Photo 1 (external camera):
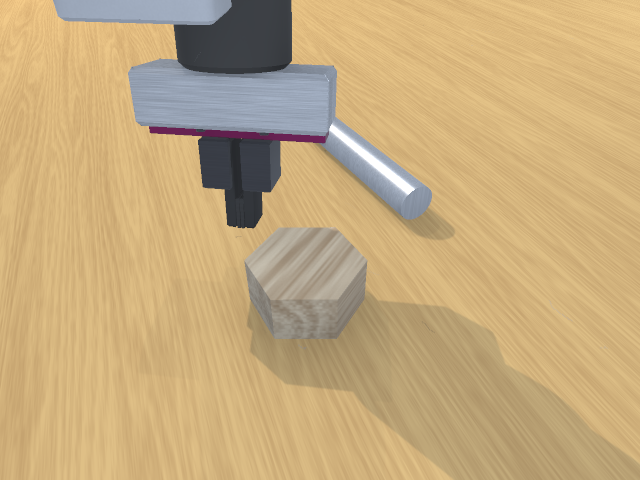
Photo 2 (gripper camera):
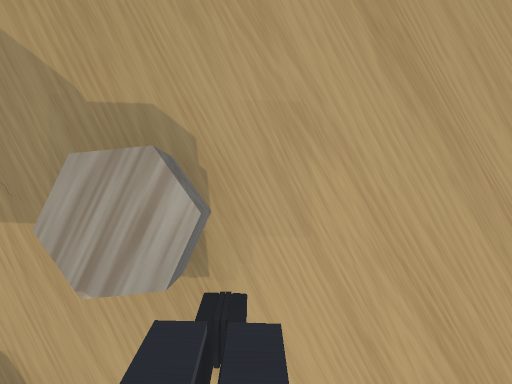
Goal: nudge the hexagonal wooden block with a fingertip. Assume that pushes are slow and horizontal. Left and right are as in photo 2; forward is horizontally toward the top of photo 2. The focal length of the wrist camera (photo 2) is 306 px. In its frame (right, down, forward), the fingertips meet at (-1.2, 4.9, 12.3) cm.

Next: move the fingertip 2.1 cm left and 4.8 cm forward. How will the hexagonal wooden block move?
It slides, and turns counterclockwise by about 30° (seen from above).

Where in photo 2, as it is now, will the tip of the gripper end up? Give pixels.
(174, 192)

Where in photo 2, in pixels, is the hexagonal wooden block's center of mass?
(132, 219)

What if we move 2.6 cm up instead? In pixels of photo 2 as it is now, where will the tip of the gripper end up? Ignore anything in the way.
(218, 342)

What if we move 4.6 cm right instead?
(339, 312)

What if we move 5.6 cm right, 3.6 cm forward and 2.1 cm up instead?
(386, 226)
